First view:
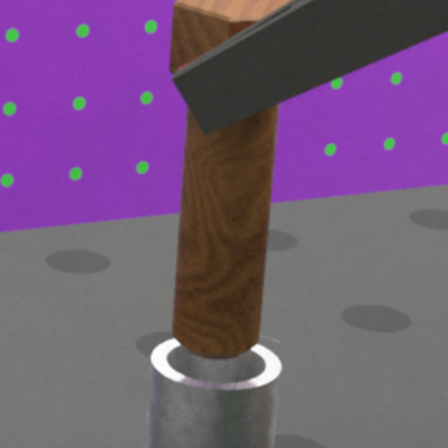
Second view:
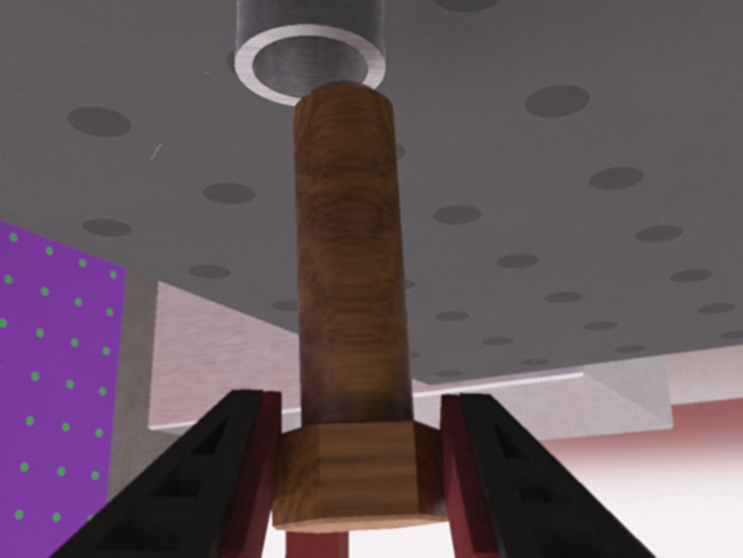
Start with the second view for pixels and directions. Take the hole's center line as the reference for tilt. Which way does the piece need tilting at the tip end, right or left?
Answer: Right

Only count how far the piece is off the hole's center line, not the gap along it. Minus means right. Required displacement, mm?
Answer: 5 mm
